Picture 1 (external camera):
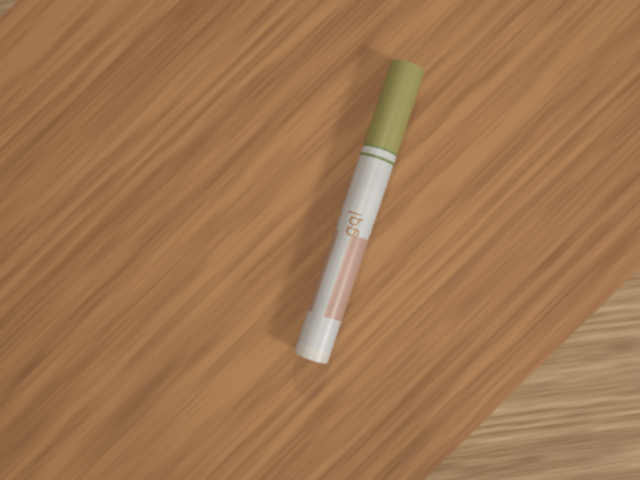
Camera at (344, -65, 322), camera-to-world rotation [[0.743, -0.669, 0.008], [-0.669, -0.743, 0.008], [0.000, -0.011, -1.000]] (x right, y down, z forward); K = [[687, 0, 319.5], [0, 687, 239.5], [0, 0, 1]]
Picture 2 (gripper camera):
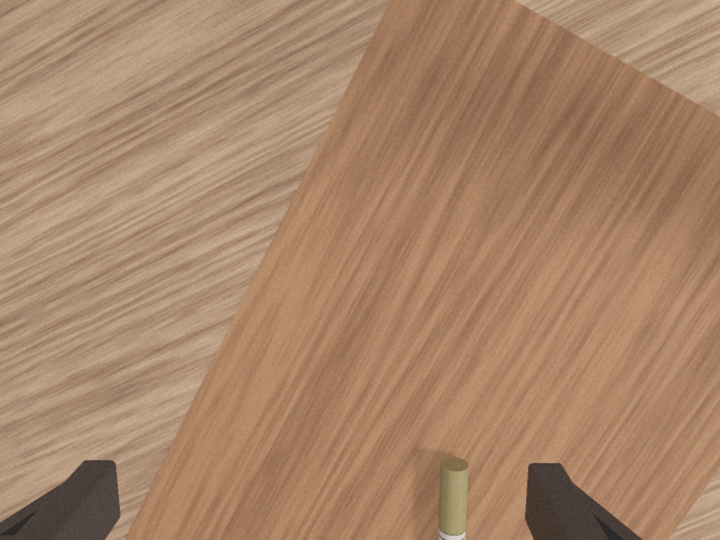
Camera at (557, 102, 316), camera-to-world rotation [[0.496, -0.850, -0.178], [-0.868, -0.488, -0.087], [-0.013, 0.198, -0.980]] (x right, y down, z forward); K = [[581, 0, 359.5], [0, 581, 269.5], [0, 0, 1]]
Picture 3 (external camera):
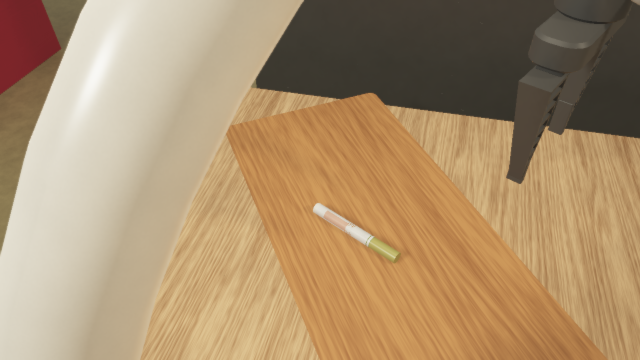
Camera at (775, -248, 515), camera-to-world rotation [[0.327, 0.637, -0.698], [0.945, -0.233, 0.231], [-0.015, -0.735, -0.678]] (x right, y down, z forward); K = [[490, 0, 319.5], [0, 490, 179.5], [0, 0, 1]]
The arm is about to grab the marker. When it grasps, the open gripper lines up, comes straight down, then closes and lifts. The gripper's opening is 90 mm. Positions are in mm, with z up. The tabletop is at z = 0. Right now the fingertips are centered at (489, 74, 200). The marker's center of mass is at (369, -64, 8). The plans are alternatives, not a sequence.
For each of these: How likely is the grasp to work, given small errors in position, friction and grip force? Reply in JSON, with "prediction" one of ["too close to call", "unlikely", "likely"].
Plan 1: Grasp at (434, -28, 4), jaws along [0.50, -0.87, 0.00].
{"prediction": "too close to call"}
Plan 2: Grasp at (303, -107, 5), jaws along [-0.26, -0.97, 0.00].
{"prediction": "unlikely"}
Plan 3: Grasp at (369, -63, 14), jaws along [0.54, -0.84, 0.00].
{"prediction": "unlikely"}
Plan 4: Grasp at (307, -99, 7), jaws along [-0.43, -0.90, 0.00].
{"prediction": "unlikely"}
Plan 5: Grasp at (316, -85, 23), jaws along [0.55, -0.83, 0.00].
{"prediction": "unlikely"}
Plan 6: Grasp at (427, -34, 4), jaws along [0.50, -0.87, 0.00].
{"prediction": "likely"}
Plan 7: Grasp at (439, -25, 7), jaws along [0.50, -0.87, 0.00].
{"prediction": "unlikely"}
